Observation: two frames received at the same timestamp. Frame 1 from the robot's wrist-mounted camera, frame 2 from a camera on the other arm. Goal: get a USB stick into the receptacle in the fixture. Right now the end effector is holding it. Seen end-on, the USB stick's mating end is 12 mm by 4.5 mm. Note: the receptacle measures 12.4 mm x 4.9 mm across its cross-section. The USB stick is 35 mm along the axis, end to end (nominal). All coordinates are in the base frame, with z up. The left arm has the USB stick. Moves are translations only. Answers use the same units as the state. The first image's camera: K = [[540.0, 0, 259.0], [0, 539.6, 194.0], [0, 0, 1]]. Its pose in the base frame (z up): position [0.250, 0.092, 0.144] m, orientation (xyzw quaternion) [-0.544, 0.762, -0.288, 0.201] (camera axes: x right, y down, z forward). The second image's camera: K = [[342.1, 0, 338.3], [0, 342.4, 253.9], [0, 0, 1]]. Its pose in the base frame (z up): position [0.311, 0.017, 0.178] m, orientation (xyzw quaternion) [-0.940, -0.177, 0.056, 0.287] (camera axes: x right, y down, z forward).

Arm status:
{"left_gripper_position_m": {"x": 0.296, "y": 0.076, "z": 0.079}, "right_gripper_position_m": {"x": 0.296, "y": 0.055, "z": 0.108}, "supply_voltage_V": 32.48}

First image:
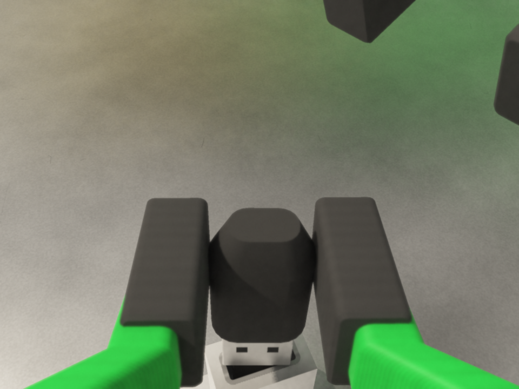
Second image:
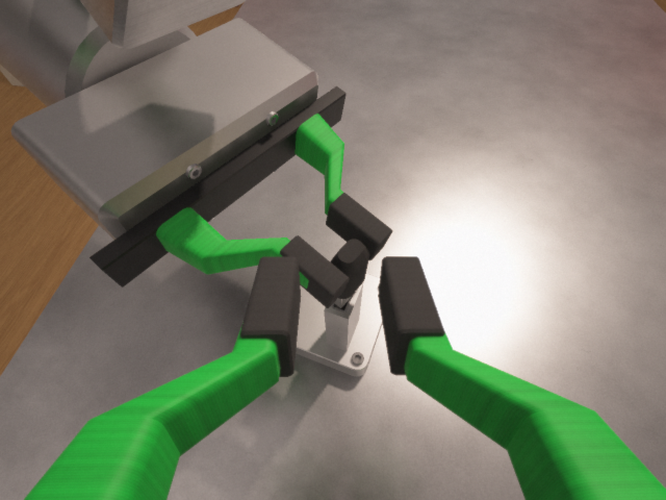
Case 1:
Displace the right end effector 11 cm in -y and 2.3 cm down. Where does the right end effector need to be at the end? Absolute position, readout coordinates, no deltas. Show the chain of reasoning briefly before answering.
Now at {"x": 0.296, "y": 0.055, "z": 0.108}
Move by {"x": 0.000, "y": -0.110, "z": -0.023}
x: 0.296 + 0.000 = 0.296
y: 0.055 - 0.110 = -0.055
z: 0.108 - 0.023 = 0.085
Answer: {"x": 0.296, "y": -0.055, "z": 0.085}

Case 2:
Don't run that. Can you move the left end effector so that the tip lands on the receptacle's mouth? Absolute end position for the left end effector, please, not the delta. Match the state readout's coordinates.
{"x": 0.295, "y": 0.076, "z": 0.079}
